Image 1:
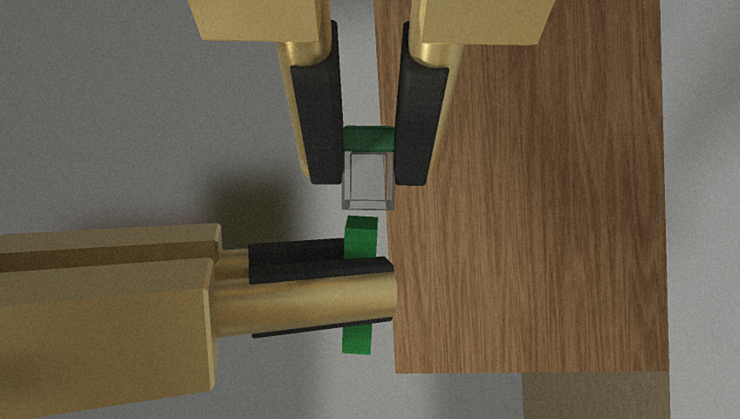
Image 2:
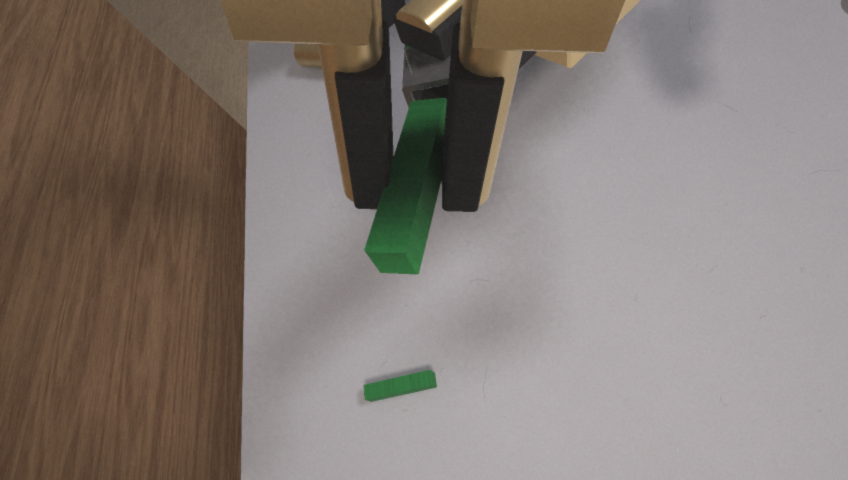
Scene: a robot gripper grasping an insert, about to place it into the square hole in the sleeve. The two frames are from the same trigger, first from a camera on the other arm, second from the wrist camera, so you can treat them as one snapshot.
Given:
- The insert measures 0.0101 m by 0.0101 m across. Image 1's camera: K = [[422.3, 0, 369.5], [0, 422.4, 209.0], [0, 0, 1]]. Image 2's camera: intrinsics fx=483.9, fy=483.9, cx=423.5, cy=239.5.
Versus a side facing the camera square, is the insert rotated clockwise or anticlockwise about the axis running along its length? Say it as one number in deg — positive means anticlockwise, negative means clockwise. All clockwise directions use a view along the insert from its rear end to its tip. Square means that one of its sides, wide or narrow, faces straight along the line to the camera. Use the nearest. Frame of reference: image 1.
+2
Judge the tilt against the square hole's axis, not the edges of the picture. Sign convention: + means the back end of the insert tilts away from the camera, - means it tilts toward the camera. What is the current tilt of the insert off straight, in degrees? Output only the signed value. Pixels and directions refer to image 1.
+11
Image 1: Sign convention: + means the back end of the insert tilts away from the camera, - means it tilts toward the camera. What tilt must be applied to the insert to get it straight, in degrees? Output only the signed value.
-11
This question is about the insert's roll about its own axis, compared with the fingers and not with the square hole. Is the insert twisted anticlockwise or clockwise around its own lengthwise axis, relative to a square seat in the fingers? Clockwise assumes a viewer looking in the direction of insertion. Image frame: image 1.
Anticlockwise
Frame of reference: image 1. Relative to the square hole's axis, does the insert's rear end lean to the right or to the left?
Left
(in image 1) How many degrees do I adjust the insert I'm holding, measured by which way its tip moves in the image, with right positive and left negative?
-2°
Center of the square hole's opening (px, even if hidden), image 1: (368, 204)
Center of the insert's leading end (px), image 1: (362, 222)
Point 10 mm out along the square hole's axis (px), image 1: (367, 235)
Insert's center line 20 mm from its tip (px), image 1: (359, 276)
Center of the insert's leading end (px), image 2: (433, 112)
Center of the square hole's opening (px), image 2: (434, 103)
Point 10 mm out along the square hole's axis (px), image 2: (434, 128)
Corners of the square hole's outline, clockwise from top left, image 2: (411, 92), (449, 85), (456, 113), (421, 120)
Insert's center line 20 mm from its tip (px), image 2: (418, 166)
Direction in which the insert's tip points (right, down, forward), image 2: [0.20, -0.84, 0.51]
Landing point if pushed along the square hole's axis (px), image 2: (433, 98)
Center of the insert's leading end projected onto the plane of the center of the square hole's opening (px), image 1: (362, 204)
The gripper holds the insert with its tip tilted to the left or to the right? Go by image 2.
The tip is tilted to the right.
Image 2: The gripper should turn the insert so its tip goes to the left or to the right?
So the tip goes to the left.
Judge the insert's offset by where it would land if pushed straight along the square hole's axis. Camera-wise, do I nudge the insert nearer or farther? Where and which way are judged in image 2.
farther
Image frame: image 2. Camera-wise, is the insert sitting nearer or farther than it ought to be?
nearer
